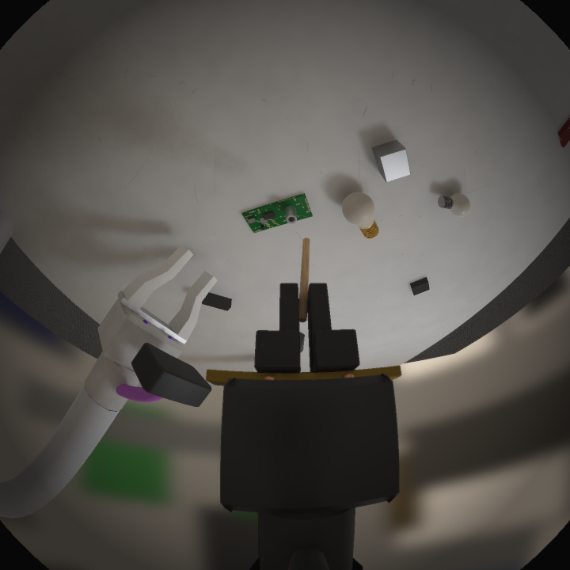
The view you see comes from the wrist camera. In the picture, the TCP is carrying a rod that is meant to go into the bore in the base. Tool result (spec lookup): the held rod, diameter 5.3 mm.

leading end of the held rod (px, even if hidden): (306, 240)
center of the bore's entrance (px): (291, 219)
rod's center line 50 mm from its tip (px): (303, 294)
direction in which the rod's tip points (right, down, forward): [0.09, -0.78, 0.61]
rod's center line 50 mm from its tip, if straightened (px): (313, 297)
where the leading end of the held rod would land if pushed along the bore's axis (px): (302, 212)
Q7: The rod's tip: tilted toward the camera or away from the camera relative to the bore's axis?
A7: away
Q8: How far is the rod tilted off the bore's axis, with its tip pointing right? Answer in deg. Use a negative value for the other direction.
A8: +6.7
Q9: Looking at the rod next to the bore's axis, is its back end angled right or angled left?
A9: left
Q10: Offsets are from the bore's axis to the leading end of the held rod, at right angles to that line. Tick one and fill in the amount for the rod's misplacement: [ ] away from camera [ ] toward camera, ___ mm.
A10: Toward camera, 7 mm
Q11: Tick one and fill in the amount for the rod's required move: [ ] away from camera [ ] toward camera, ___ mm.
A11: Away from camera, 7 mm
